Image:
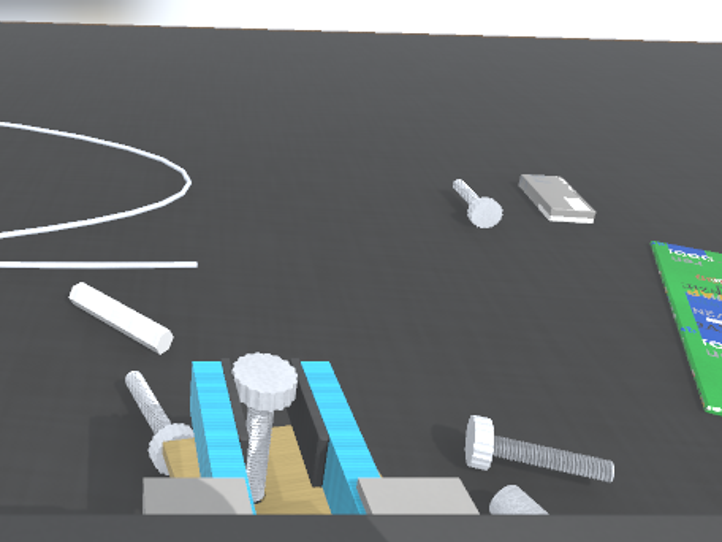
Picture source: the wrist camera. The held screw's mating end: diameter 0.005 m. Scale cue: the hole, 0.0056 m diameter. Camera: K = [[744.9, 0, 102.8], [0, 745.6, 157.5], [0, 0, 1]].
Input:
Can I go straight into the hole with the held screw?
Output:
Yes. It's lined up and straight, so guide it straight in.

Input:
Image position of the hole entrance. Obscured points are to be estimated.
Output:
(251, 492)

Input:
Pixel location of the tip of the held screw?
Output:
(251, 492)

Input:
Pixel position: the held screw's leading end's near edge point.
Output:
(250, 501)

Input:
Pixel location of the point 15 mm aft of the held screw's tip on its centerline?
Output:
(258, 433)

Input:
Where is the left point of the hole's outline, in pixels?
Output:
(237, 489)

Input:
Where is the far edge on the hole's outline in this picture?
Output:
(252, 482)

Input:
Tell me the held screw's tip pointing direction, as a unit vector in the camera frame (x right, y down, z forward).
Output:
[-0.01, 0.93, 0.38]

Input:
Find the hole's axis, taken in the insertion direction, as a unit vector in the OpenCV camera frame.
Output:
[0.00, 0.93, 0.38]

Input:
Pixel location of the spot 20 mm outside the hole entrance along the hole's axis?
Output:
(259, 413)

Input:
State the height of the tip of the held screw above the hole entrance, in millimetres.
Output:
0.2

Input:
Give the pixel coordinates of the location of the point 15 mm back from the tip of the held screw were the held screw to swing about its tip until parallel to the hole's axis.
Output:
(257, 433)

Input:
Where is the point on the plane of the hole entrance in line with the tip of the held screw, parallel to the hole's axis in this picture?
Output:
(251, 492)

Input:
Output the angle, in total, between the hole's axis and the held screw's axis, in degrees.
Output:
0
